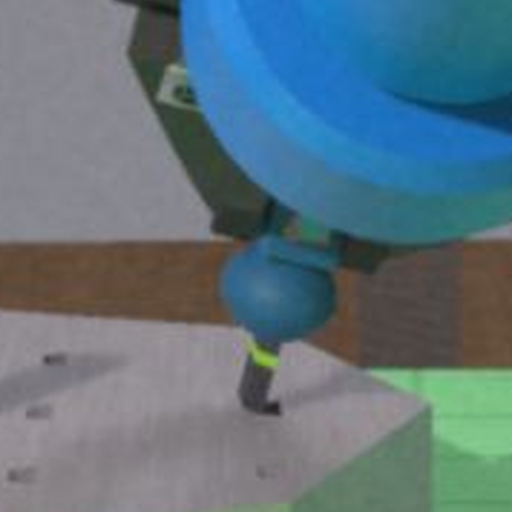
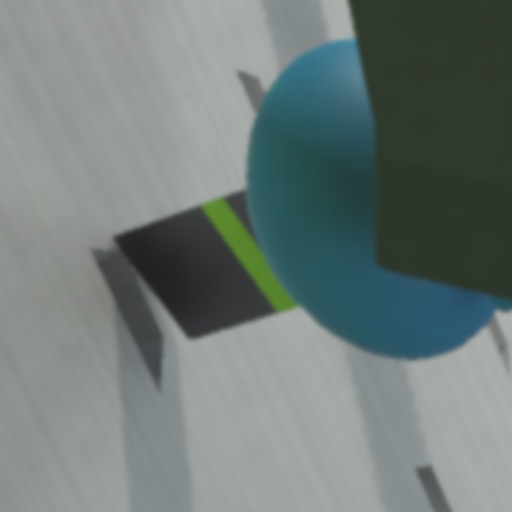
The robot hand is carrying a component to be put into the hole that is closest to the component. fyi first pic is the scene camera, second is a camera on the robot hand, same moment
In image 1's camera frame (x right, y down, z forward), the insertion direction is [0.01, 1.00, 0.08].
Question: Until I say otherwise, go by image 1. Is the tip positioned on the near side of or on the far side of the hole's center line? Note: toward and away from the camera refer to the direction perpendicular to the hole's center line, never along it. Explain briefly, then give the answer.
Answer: Image 1: tip at (248, 403), hole at (268, 408)
Image 2: tip at (159, 275), hole at (134, 308)
Let g be the gap along the axis, d the offset away from image 1's camera, and s the offset to the right in image 1
s ≈ -3.5 mm
In image 1 it looks 1.0 mm out along the axis: 0.97 g + 0.23 d = 1.0
In image 2 it looks -1.8 mm across the axis (down is positive): 0.95 d + 0.31 s = -1.8
Solving: g = 1.2 mm, d = -0.8 mm
=> near side
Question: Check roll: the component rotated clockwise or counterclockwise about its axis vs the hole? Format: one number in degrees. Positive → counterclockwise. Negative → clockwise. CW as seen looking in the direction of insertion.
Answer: 9
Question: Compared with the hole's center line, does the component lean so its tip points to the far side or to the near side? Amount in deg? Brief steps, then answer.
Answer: If it were straight, the component would be seen about 77° from end-on
It's seen about 72° from end-on
Its tail end leans 77 - 72 = 5° to the near side, so its tip points to the far side
=> 5 degrees to the far side
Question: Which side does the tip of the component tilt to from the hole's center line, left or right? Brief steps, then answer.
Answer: Tip at (248, 403)
30 mm back along its center line: (292, 248)
If it were straight, that would be at (246, 239)
The difference has a component of 45.8 px right
At about 5.59 px/mm, that's 45.8 / 5.59 = 8.2 mm
Its tail end leans asin(8.2 / 30) = 16° that way, so its tip points left
=> left
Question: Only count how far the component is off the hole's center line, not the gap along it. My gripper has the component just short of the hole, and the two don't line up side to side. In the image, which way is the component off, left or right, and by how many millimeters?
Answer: Left, 3.5 mm
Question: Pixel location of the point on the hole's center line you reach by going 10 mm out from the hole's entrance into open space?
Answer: (267, 354)
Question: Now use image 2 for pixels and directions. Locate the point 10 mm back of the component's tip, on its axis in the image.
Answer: (259, 241)
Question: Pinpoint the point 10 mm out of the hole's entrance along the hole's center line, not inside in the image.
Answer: (256, 268)
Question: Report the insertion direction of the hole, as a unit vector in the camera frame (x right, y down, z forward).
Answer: [-0.93, 0.32, 0.18]
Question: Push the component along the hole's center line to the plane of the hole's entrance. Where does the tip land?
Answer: (145, 280)
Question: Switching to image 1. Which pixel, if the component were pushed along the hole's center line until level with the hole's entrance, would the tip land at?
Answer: (248, 409)
